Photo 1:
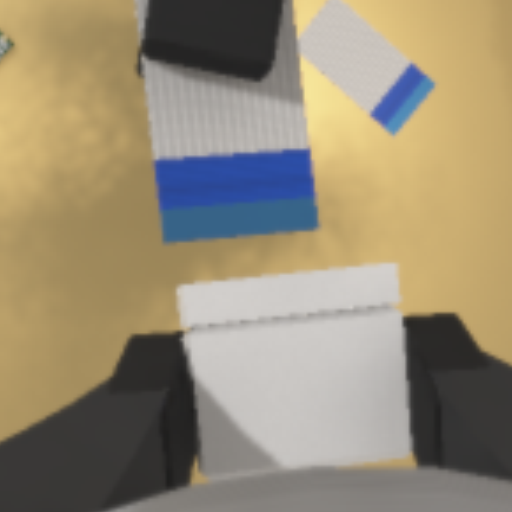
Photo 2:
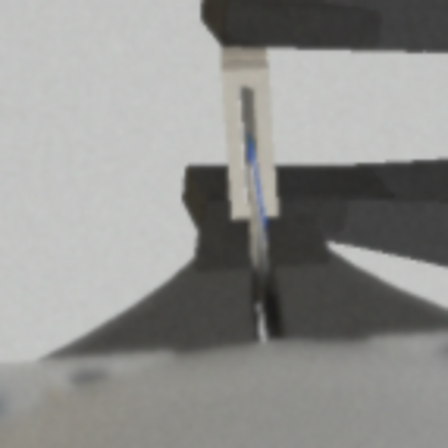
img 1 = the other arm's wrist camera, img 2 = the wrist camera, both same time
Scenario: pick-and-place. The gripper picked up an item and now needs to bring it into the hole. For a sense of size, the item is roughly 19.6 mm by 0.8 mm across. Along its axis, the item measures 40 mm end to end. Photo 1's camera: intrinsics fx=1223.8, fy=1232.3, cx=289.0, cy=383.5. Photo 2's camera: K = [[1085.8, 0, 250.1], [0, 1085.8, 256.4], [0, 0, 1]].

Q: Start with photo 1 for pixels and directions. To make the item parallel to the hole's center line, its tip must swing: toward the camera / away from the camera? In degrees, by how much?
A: Away, 1°
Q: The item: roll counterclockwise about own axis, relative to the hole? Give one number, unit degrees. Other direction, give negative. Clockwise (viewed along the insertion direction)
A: 5
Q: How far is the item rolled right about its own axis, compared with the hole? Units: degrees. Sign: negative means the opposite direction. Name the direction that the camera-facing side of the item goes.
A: 5
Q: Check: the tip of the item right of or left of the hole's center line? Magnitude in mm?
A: Left, 4.7 mm
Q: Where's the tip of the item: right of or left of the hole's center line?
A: Left
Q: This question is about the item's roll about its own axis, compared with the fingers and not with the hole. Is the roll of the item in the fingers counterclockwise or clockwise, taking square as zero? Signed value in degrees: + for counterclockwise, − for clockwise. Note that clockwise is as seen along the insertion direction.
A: 5
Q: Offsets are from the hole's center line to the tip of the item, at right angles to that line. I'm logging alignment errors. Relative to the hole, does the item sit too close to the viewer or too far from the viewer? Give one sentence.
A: It sits too close to the viewer.
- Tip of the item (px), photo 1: (242, 236)
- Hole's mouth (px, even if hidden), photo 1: (285, 275)
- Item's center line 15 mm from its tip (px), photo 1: (228, 113)
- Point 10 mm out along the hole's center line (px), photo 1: (276, 194)
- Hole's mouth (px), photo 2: (250, 146)
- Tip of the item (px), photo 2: (258, 187)
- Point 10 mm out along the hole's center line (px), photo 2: (252, 174)
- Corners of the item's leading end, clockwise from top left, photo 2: (246, 133), (251, 133), (269, 238), (264, 239)
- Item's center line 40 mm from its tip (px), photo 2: (265, 328)
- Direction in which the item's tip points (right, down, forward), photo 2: [-0.02, -0.52, 0.86]
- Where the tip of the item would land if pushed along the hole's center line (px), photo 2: (257, 173)
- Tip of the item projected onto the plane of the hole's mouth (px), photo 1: (247, 279)
